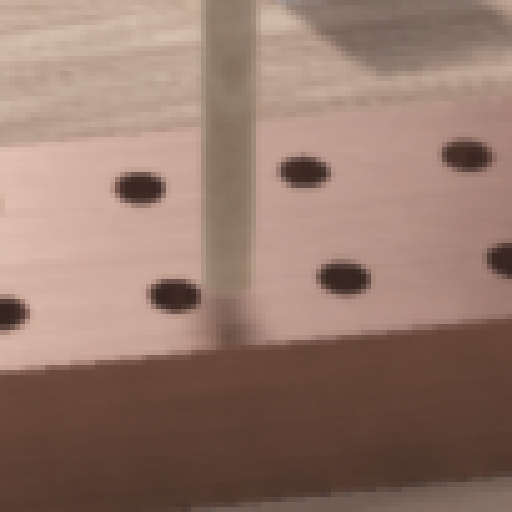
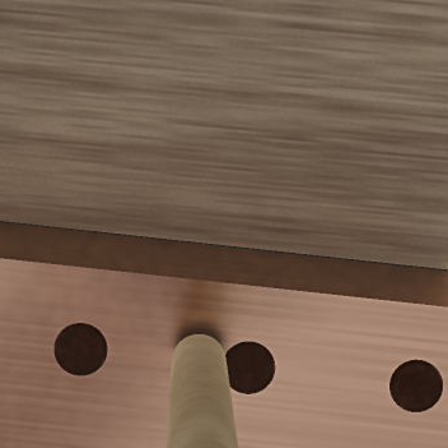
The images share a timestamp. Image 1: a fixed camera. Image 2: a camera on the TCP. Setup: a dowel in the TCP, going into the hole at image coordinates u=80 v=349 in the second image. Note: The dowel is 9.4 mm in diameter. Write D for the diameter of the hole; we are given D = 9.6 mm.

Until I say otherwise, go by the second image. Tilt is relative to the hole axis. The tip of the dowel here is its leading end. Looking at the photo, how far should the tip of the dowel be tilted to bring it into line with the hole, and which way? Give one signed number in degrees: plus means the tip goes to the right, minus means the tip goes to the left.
2°

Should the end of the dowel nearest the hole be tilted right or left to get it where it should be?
right

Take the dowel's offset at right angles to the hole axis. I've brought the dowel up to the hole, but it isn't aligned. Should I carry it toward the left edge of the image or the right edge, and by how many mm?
The left edge, 20.5 mm

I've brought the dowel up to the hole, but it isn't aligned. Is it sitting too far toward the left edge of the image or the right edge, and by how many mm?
The right edge, 20.5 mm

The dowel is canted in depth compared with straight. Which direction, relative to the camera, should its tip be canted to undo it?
Toward the camera

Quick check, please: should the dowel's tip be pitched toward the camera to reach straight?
Yes

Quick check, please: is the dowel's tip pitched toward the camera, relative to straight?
No
